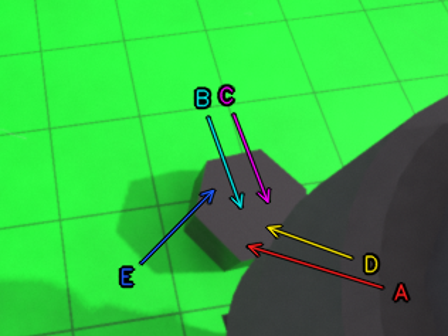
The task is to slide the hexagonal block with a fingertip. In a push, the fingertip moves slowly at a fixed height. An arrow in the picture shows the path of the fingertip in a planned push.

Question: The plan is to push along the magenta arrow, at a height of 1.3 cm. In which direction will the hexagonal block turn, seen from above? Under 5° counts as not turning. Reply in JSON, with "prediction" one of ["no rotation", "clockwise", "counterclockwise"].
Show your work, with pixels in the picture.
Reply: The push goes from (233, 114) to (267, 201).
In the picture, it goes mostly down.
The center of mass is at (242, 211).
The push's line passes right of the center of mass.
Pushing down, right of the center of mass, turns it clockwise.
Answer: {"prediction": "clockwise"}
